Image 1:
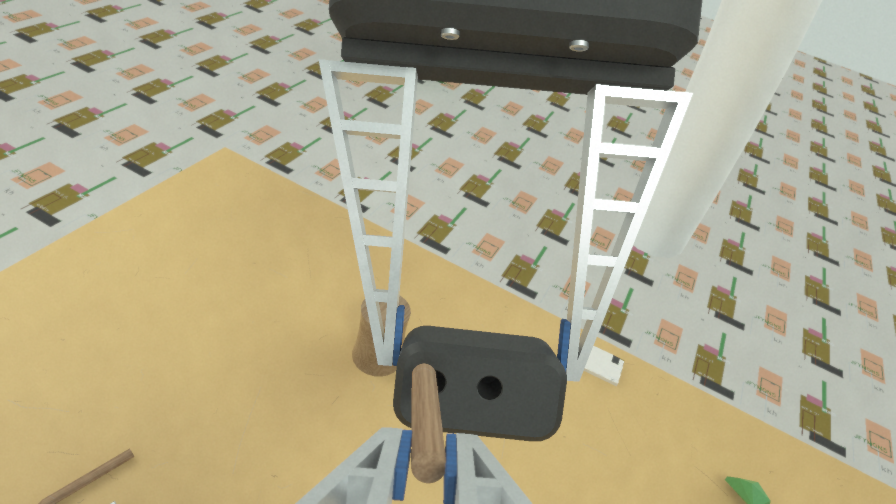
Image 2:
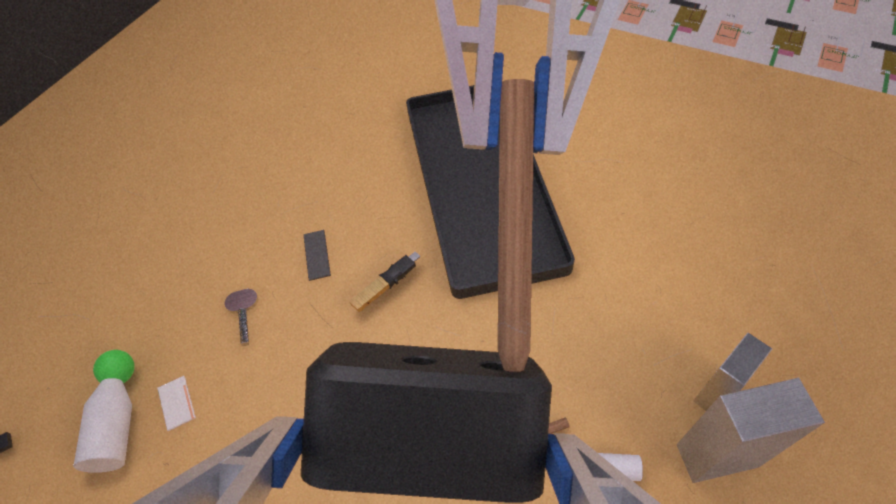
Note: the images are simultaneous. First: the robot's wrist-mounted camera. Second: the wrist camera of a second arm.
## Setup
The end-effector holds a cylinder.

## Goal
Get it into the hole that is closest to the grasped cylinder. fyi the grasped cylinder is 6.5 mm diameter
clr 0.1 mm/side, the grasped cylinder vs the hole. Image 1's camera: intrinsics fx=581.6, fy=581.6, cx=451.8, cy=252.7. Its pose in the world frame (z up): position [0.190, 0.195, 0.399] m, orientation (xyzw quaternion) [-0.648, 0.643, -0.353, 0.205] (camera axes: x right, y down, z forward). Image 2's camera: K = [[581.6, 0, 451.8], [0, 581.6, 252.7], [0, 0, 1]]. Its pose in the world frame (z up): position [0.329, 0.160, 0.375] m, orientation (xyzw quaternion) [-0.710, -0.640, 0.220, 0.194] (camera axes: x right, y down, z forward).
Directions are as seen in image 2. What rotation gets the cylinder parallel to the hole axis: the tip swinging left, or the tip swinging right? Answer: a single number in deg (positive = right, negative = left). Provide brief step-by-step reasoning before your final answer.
Tip at (513, 369)
50 mm back along its center line: (516, 114)
If it were straight, that would be at (533, 114)
The difference has a component of 16.8 px left
At about 5.19 px/mm, that's 16.8 / 5.19 = 3.2 mm
Its back end leans asin(3.2 / 50) = 4° that way, so its tip points right
So: -4
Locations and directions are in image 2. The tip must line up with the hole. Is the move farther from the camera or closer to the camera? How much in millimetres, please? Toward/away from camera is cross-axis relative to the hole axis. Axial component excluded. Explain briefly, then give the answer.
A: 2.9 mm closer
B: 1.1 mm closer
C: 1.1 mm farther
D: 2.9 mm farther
Image 2: tip at (513, 369), hole at (496, 365)
Image 1: tip at (423, 370), hole at (433, 382)
Let g be the gap along the axis, d the offset away from image 2's camera, and s the offset to the right in image 2
s ≈ 3.4 mm
In image 2 it looks -0.4 mm out along the axis: 0.97 g + 0.24 d = -0.4
In image 1 it looks -3.0 mm out along the axis: 0.31 g + 0.94 d - 0.12 s = -3.0
Solving: g = 0.3 mm, d = -2.9 mm
So: D
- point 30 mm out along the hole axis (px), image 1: (429, 423)
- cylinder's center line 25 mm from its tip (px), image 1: (425, 403)
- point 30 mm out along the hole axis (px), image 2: (508, 218)
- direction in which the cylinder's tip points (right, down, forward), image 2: [-0.01, 1.00, 0.04]
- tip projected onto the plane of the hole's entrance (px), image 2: (513, 370)
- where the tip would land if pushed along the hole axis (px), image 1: (423, 370)
